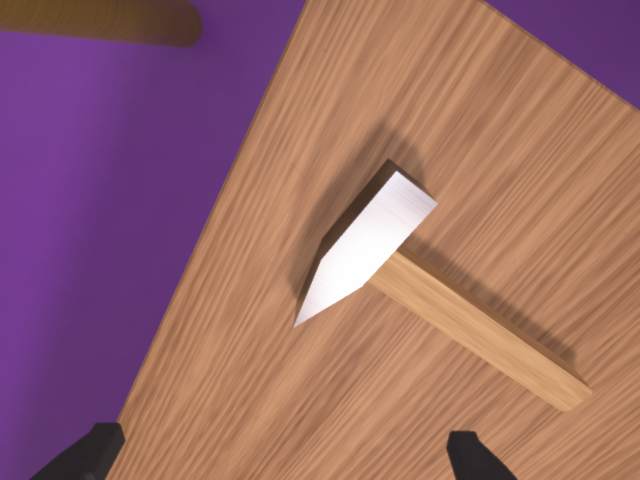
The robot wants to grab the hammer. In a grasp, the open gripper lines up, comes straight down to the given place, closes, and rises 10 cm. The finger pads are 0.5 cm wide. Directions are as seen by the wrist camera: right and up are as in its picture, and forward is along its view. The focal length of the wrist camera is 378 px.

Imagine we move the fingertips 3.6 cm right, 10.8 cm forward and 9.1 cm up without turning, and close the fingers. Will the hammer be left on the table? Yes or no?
Yes
